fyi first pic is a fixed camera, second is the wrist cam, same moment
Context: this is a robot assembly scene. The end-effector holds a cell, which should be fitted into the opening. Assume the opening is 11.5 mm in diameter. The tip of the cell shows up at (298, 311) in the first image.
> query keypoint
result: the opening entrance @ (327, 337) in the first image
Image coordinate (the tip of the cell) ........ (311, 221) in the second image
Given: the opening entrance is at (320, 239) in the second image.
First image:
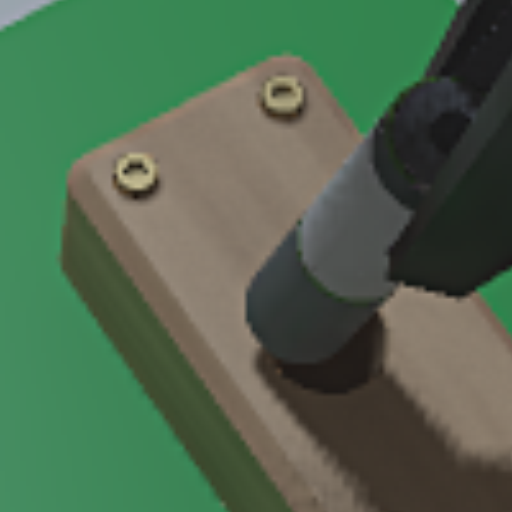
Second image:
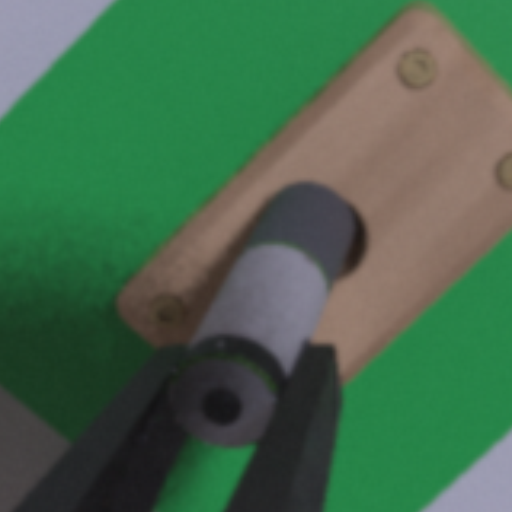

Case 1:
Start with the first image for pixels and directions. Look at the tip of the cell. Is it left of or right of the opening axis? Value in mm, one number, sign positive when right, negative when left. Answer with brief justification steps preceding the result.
Tip at (298, 311), opening at (327, 337)
Gap along the axis ≈ 4.8 mm
Pushed straight in, it lands at (292, 334)
Its miss has a component of 34.7 px left
Scale that way ≈ 10.66 px/mm
Offset = 34.7 / 10.66 = 3.3 mm
=> -3.3
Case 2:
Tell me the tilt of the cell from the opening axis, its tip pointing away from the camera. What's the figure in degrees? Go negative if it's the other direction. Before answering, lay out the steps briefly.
Tip at (298, 311)
30 mm back along its center line: (396, 197)
If it were straight, that would be at (339, 145)
The difference has a component of 33.1 px toward the camera
At about 10.39 px/mm, that's 33.1 / 10.39 = 3.2 mm
Its tail end leans asin(3.2 / 30) = 6° that way, so its tip points away from the camera
=> +6
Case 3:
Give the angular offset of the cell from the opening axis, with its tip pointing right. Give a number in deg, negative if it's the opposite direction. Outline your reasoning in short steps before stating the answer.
Tip at (298, 311)
30 mm back along its center line: (396, 197)
If it were straight, that would be at (339, 145)
The difference has a component of 68.4 px right
At about 11.98 px/mm, that's 68.4 / 11.98 = 5.7 mm
Its tail end leans asin(5.7 / 30) = 11° that way, so its tip points left
=> -11
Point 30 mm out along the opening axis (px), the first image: (371, 176)
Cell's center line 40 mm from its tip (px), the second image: (233, 383)
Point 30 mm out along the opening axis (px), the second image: (298, 303)
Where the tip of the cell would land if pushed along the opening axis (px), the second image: (314, 212)
